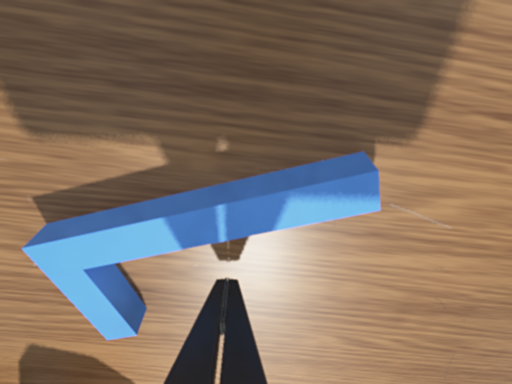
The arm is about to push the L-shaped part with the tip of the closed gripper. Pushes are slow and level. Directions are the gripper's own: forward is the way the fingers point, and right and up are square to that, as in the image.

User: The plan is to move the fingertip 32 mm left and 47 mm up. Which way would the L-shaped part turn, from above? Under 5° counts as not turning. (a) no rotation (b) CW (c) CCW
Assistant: c

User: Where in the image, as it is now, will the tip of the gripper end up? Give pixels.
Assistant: (116, 178)
